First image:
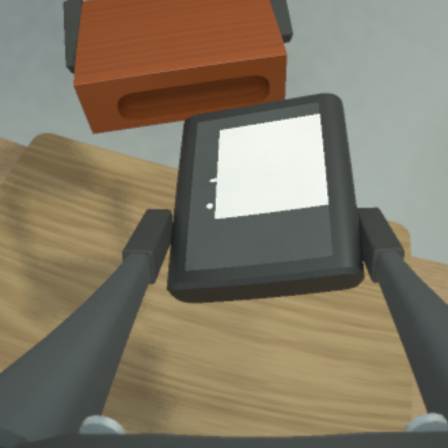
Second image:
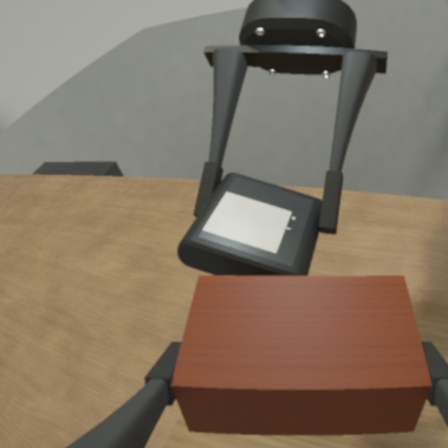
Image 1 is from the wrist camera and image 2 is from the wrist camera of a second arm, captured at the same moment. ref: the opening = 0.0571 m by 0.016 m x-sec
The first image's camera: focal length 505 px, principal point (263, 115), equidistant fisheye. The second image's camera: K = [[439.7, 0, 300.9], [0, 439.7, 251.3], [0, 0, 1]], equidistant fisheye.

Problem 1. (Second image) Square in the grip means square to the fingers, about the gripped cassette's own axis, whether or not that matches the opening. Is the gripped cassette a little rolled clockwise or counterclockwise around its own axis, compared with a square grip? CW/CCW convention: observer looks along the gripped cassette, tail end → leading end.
counterclockwise
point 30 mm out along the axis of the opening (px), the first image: (203, 165)
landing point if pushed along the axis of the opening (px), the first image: (254, 82)
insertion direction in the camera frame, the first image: [-0.19, -0.75, 0.63]
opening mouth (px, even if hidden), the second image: (292, 307)

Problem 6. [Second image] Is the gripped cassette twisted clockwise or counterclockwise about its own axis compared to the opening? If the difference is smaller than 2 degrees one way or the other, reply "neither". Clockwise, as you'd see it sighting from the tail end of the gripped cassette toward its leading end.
counterclockwise

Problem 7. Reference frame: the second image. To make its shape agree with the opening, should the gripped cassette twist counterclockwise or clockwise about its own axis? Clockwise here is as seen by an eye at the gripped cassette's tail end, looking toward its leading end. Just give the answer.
clockwise
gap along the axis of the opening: 16.0 mm
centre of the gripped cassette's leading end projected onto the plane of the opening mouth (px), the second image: (234, 298)
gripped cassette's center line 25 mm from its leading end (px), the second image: (254, 237)
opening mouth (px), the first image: (193, 99)
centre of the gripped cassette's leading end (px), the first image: (262, 115)

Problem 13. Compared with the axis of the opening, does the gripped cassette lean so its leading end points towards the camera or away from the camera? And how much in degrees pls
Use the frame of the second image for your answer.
1 degree away
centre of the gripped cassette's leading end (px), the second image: (238, 272)
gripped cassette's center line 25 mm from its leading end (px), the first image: (262, 175)
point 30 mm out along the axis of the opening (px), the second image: (293, 259)

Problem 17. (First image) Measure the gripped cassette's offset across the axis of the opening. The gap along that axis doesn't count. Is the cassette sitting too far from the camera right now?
No
